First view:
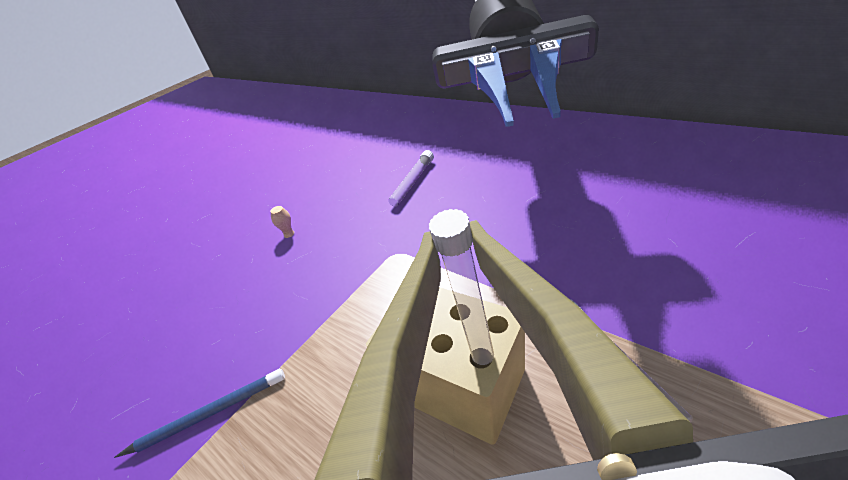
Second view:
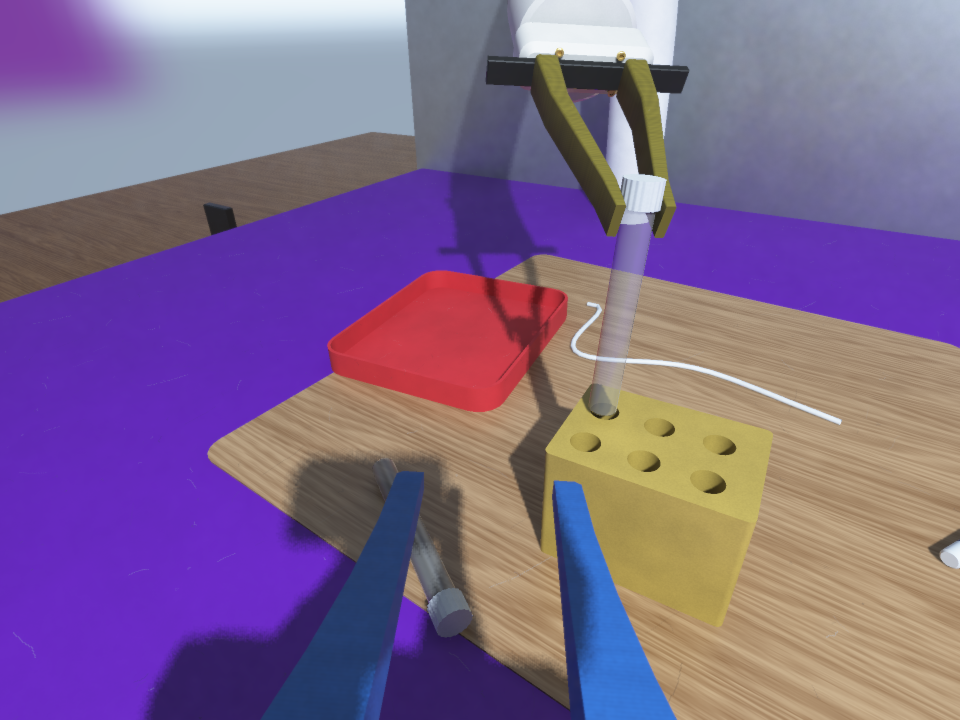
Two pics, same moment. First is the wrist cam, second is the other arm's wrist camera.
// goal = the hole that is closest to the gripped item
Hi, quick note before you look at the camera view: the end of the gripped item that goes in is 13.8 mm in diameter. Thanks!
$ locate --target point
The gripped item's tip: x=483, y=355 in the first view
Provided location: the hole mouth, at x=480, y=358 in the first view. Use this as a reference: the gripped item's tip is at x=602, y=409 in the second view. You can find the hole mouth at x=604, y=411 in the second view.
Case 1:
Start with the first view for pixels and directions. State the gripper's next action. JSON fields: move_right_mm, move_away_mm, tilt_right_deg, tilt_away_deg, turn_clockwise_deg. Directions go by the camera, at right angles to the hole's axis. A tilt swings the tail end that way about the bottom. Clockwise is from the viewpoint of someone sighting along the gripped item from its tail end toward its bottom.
{"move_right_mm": -1.6, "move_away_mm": -0.7, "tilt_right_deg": 4, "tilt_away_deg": 3, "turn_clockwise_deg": 0}
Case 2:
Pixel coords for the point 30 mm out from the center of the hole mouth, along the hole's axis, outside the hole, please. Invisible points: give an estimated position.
x=477, y=328
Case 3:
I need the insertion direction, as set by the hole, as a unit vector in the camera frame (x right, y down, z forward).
[0.16, 0.74, 0.65]
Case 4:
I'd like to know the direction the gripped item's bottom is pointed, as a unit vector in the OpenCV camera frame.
[0.23, 0.70, 0.68]
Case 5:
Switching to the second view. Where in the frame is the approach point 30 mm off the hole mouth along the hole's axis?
x=610, y=359
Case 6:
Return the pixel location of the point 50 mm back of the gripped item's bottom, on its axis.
x=618, y=317
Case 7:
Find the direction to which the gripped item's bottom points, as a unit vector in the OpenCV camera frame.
[-0.05, 0.88, 0.47]
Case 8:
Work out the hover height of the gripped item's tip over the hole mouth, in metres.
0.002 m
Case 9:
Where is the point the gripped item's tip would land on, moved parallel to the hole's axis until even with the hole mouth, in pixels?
x=601, y=412
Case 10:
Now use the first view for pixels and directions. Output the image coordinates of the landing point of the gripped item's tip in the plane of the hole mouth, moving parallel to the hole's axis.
x=483, y=356
